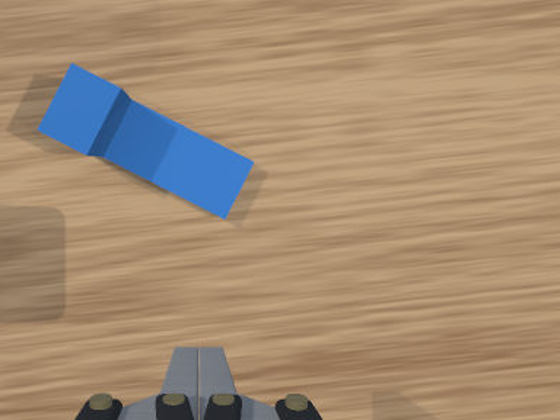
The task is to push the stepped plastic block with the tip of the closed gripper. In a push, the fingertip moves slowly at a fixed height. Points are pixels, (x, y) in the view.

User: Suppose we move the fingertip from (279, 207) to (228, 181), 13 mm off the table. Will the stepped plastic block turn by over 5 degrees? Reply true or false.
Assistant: false
